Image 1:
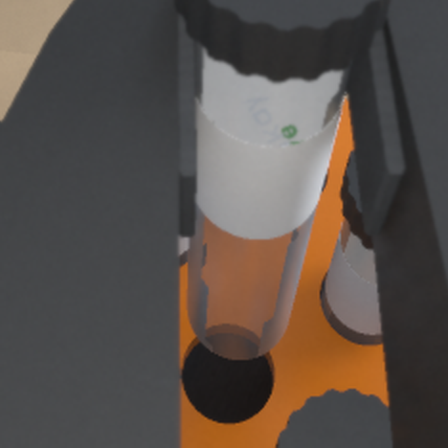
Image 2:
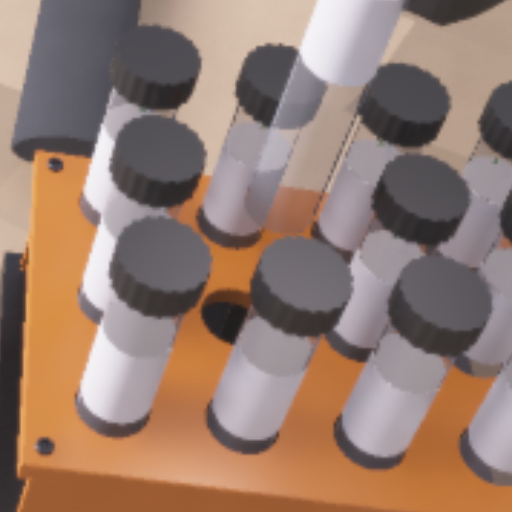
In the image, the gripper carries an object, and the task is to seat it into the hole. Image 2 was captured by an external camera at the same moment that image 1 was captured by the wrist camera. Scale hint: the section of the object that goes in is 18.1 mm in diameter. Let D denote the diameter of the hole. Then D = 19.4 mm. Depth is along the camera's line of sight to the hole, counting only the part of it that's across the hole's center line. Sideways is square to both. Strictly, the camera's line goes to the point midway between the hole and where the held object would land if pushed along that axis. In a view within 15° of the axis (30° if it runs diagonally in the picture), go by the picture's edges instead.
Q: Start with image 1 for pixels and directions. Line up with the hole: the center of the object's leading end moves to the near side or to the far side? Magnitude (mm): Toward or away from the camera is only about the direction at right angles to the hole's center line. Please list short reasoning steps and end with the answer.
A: Image 1: leading end at (238,307), hole at (227,372)
Image 2: leading end at (278,209), hole at (235,316)
Let g be the gap along the axis, d the offset away from image 1's camera, and s the offset to the right in image 1
s ≈ 0.4 mm
In image 1 it looks 10.5 mm out along the axis: 0.27 g + 0.96 d = 10.5
In image 2 it looks 28.8 mm out along the axis: 0.66 g - 0.72 d + 0.21 s = 28.8
Solving: g = 42.4 mm, d = -1.0 mm
Final answer: Far side, 1.0 mm
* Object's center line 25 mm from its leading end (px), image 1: (245,252)
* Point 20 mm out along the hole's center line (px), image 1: (231,341)
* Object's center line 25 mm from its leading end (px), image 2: (305,141)
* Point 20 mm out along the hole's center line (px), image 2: (254,269)
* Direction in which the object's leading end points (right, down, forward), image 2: [-0.19, 0.73, 0.66]
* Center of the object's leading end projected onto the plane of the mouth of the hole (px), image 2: (236,313)
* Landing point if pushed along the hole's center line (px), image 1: (228,378)
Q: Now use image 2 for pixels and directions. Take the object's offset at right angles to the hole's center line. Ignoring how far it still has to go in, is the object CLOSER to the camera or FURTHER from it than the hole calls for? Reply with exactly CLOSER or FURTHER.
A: FURTHER
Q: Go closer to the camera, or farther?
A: Closer.
